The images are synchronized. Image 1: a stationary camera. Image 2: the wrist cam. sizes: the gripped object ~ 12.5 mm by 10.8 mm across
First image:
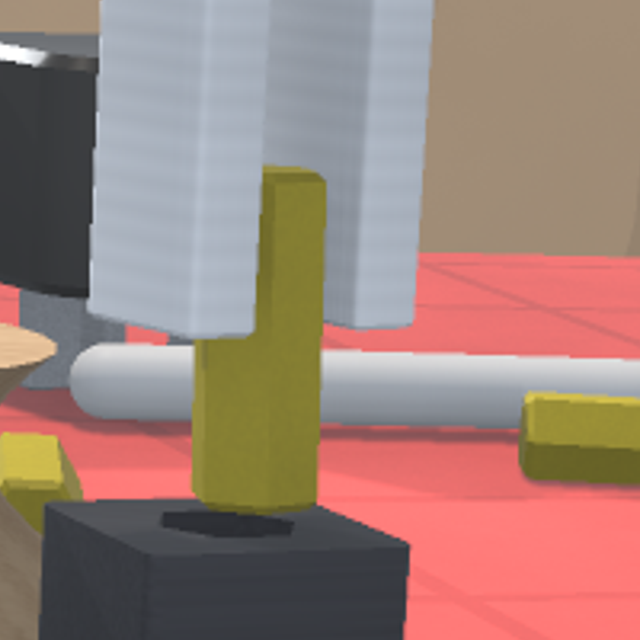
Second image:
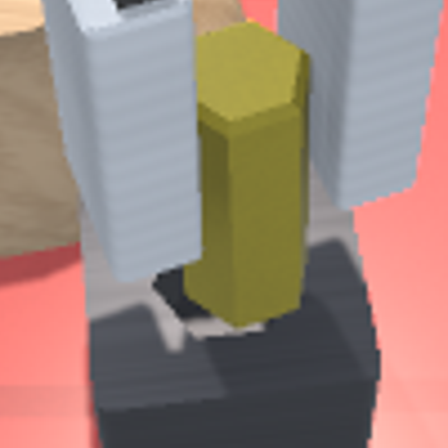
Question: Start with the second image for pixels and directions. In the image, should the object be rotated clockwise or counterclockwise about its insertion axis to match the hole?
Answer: clockwise
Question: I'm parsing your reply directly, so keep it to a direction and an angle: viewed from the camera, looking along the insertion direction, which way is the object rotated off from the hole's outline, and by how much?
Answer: counterclockwise 14.2°
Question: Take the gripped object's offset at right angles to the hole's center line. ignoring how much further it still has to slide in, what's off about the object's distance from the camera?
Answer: it's too close
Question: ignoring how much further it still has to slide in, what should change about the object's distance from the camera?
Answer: make it farther
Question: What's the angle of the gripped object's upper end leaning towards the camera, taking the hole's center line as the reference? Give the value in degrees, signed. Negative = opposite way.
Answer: -2.0
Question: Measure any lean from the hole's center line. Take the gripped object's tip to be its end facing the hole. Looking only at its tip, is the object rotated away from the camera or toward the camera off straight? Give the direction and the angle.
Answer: Toward the camera, 2.0°
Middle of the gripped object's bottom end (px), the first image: [253, 505]
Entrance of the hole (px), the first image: [226, 523]
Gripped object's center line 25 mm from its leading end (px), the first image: [260, 237]
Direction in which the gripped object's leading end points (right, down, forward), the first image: [-0.05, 0.97, 0.23]
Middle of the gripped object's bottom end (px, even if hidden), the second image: [247, 278]
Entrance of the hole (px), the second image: [225, 277]
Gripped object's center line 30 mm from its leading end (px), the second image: [240, 80]
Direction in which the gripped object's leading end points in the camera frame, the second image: [-0.02, 0.63, 0.78]
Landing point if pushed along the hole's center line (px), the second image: [247, 288]
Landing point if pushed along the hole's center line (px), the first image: [252, 526]
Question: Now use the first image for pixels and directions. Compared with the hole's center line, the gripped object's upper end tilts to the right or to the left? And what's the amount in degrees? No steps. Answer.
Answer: Left, 1.8 deg
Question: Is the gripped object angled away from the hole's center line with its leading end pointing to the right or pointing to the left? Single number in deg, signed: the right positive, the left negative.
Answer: 1.8
